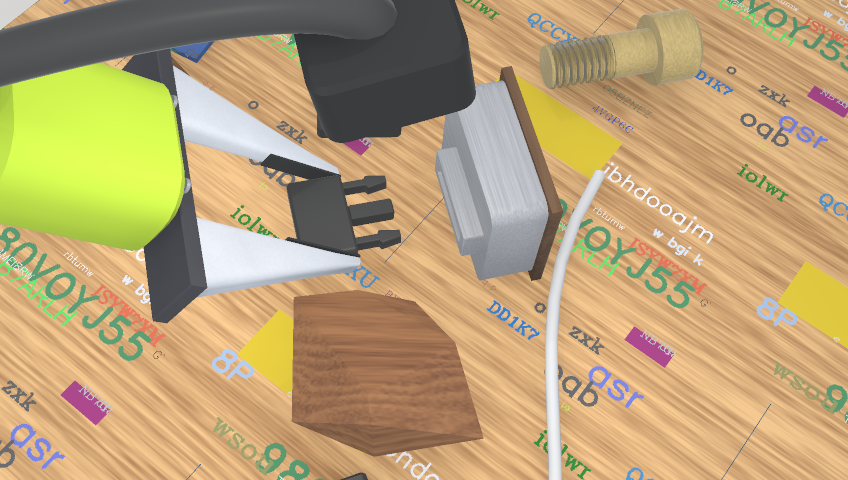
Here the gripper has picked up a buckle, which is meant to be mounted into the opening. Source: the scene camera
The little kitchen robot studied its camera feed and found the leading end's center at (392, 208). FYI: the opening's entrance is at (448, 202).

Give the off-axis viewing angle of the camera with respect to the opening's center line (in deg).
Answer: 79
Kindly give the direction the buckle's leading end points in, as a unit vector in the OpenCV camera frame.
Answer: [0.97, -0.18, 0.16]
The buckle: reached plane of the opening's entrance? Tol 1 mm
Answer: no
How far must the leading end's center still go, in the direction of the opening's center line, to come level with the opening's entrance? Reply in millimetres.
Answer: 21.6 mm
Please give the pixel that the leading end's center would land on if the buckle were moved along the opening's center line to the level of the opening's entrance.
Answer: (446, 198)
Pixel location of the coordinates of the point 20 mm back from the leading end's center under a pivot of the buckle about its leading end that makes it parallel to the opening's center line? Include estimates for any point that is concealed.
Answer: (341, 218)
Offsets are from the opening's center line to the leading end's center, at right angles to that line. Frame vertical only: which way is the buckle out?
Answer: Toward the top
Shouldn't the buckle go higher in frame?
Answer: No
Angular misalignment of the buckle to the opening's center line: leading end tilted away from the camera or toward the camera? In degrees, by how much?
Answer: 0°
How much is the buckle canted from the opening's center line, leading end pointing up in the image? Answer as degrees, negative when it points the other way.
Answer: -1
